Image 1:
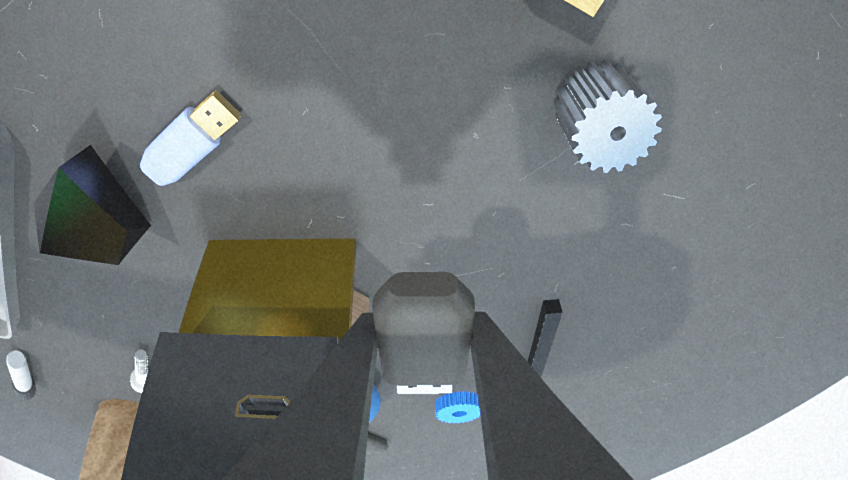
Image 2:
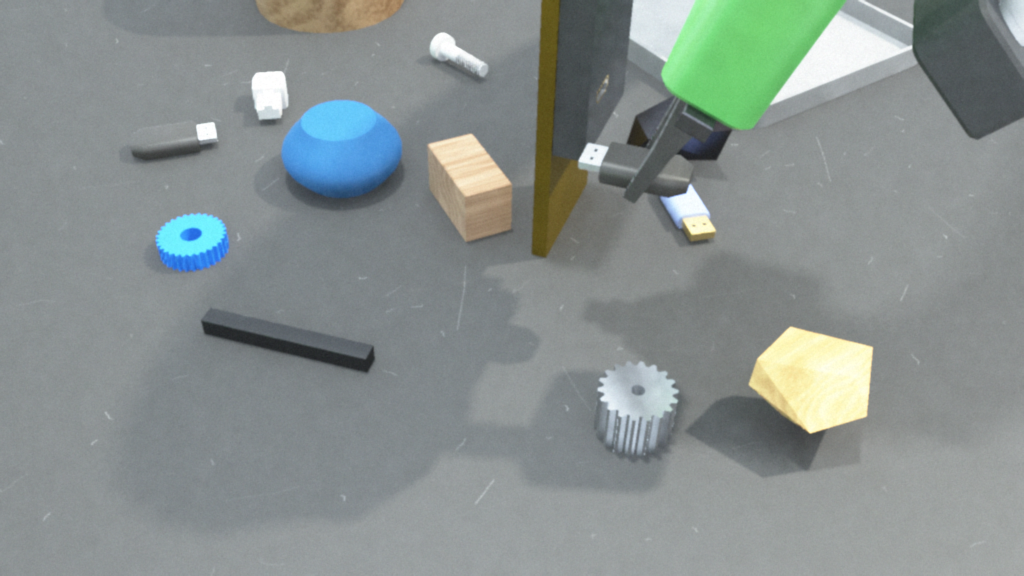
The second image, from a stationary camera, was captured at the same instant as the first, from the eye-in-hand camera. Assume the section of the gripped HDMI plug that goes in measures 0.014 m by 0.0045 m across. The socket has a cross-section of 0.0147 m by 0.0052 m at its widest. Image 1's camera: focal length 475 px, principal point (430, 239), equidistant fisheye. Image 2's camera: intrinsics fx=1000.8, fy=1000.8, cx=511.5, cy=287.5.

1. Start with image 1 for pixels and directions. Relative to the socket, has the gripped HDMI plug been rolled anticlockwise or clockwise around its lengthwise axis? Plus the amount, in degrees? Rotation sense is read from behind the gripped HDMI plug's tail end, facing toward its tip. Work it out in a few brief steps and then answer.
Across its tip, its midline runs from (398, 386) to (451, 385)
Matched to the socket, that would run from (398, 387) to (451, 385)
So it's rolled about 2° clockwise
Answer: Clockwise, 2 degrees
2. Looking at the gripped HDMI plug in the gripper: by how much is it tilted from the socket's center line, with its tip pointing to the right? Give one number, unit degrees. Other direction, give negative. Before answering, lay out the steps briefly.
Tip at (424, 386)
30 mm back along its center line: (423, 320)
If it were straight, that would be at (429, 321)
The difference has a component of 4.6 px to the left
At about 4.59 px/mm, that's 4.6 / 4.59 = 1.0 mm
Its tail end leans asin(1.0 / 30) = 2° that way, so its tip points to the right
Answer: 2
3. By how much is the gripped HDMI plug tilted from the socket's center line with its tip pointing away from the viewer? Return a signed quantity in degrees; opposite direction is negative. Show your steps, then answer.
Tip at (424, 386)
30 mm back along its center line: (423, 320)
If it were straight, that would be at (429, 321)
The difference has a component of 2.4 px away from the viewer
At about 3.94 px/mm, that's 2.4 / 3.94 = 0.6 mm
Its tail end leans asin(0.6 / 30) = 1° that way, so its tip points toward the viewer
Answer: -1
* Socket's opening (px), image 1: (264, 406)
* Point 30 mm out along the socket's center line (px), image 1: (233, 349)
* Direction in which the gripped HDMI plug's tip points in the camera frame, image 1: [0.00, 0.71, 0.70]
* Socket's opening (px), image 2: (602, 90)
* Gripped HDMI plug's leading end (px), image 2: (582, 157)
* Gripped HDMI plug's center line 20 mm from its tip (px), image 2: (633, 167)
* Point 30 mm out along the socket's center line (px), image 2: (672, 105)
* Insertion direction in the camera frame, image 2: [-0.93, -0.25, 0.25]
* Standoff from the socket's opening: 5.9 mm
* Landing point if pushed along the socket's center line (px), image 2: (568, 153)
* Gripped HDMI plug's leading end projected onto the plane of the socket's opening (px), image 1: (423, 396)
